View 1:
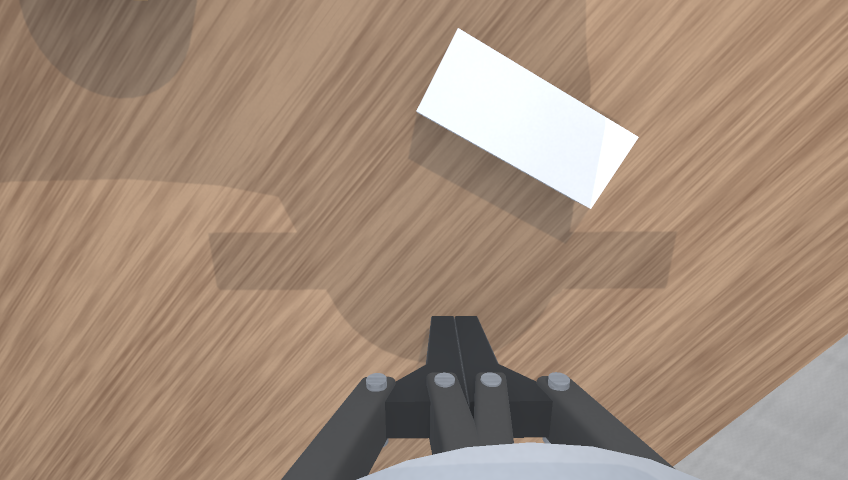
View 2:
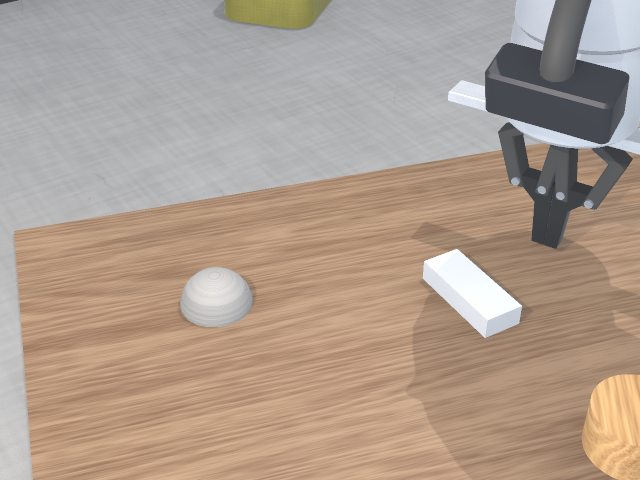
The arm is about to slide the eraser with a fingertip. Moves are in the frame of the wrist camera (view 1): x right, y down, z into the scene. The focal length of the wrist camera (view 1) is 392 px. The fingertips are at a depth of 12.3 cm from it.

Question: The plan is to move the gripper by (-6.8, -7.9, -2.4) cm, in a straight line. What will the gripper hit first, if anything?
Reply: Nothing

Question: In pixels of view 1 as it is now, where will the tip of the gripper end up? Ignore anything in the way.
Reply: (192, 40)

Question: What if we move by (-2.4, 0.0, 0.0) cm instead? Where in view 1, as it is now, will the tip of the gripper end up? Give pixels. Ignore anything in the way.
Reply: (377, 329)

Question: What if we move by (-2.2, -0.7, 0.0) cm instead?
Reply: (384, 306)

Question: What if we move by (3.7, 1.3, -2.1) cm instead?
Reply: (600, 397)
